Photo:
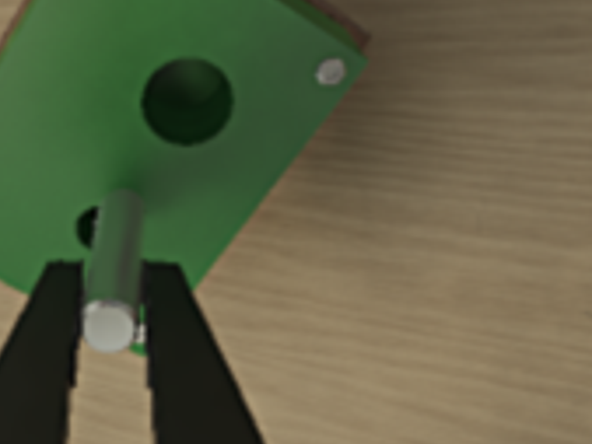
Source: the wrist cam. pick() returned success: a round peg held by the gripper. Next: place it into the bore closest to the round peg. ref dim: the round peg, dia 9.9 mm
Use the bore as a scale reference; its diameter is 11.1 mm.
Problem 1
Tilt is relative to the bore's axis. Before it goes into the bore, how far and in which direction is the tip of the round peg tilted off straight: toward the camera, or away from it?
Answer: 3.9° away from the camera

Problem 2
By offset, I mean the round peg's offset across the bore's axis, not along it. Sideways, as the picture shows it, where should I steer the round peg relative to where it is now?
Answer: Further left

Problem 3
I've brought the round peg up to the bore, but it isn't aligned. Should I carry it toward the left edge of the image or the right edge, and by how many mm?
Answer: The left edge, 4.7 mm

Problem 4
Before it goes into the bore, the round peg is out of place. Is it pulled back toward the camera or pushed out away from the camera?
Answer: Pulled back

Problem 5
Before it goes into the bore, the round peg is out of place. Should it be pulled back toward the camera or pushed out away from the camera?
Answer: Pushed out

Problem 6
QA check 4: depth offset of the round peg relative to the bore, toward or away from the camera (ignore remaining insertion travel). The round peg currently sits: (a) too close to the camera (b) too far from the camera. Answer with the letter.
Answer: a

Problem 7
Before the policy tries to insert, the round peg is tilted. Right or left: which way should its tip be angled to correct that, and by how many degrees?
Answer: Left, 2.3 degrees

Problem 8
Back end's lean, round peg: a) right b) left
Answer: b

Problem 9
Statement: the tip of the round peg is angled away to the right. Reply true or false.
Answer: true
